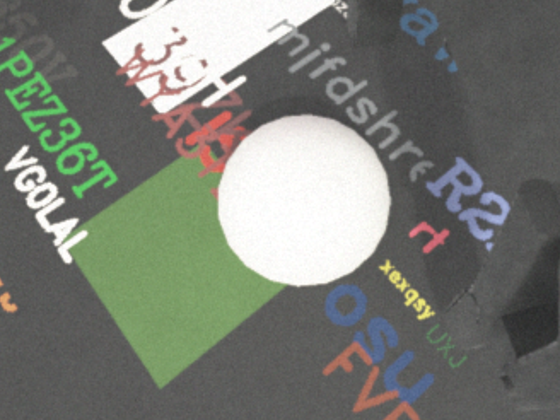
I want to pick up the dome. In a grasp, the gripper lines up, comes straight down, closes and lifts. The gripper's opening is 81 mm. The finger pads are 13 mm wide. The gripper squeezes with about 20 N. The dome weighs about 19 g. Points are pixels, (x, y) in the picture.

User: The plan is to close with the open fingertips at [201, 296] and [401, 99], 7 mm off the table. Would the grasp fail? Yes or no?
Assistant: No
